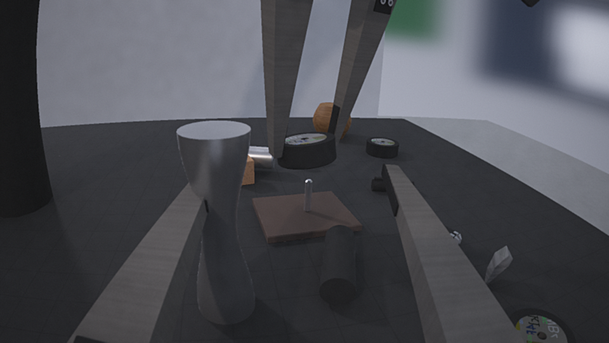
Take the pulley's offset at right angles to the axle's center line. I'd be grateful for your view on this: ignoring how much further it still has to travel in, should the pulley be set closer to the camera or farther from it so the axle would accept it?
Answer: farther

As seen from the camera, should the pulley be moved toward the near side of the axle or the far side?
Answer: far

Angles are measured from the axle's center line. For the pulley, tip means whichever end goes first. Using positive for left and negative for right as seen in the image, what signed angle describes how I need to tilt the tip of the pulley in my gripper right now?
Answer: 9°

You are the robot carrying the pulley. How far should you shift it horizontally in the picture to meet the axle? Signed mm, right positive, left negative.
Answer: +2.2 mm

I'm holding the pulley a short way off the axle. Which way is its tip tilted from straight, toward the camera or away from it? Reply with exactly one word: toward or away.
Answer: toward
